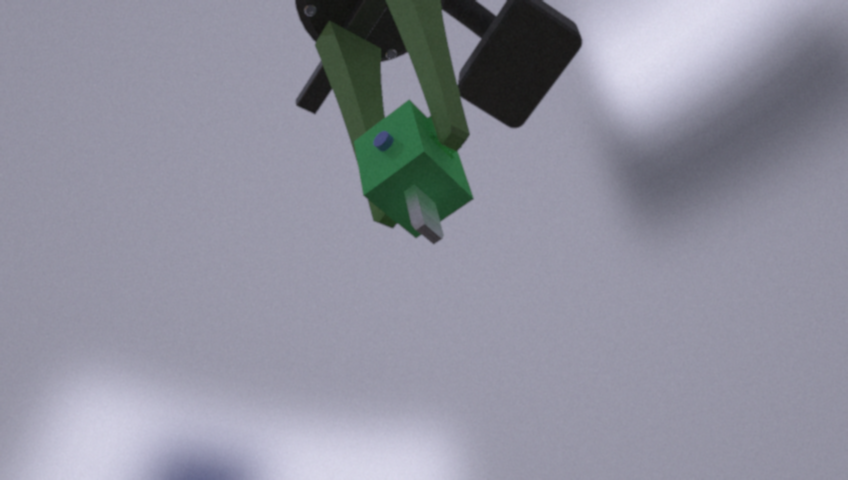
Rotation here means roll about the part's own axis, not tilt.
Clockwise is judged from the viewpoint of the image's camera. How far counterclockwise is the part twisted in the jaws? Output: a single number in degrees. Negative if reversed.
-17
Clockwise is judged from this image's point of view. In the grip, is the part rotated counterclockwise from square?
No
